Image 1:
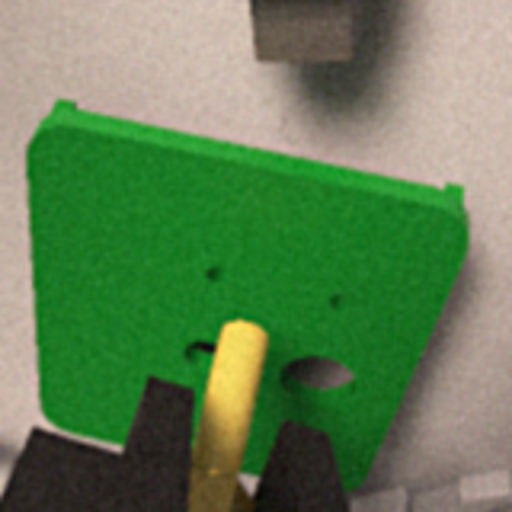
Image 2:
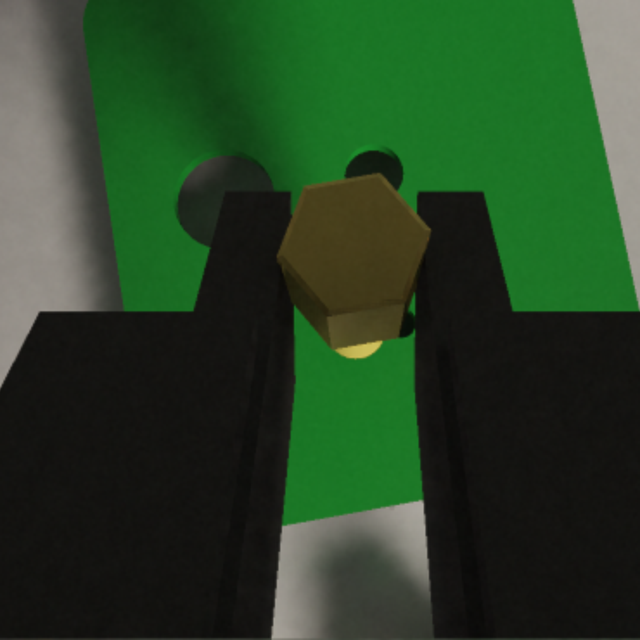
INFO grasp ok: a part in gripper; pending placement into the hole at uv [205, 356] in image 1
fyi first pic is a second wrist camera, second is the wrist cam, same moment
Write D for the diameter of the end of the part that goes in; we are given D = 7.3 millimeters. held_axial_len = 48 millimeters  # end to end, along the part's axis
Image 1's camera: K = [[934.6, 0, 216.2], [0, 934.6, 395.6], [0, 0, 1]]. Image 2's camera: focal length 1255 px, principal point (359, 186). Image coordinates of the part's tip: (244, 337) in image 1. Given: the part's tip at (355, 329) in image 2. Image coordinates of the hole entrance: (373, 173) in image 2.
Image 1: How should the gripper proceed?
Swing the part's back end 5.7° nearer to the camera, pivoting on its tip. Move the part 5.6 mm to the left and 21.5 mm further from the camera. Then push it straight in.
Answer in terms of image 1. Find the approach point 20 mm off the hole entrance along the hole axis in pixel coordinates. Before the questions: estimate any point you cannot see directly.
(182, 443)
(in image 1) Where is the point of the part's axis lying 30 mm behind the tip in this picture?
(205, 506)
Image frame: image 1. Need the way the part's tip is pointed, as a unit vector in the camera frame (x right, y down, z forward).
[0.20, -0.82, 0.53]
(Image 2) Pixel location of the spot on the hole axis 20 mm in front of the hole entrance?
(378, 143)
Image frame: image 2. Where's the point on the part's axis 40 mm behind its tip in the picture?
(354, 262)
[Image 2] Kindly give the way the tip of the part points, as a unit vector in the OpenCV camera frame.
[0.00, 0.27, 0.96]
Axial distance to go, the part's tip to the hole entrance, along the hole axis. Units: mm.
12.3 mm
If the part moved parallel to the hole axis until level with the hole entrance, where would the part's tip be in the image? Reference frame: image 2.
(354, 334)
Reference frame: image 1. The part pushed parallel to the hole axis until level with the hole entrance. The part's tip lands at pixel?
(257, 282)
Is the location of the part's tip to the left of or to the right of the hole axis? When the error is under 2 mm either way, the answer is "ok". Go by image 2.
Left
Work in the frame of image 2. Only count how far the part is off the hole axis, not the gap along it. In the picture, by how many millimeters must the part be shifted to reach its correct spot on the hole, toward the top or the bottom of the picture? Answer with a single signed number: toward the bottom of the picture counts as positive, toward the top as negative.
-22.1 mm
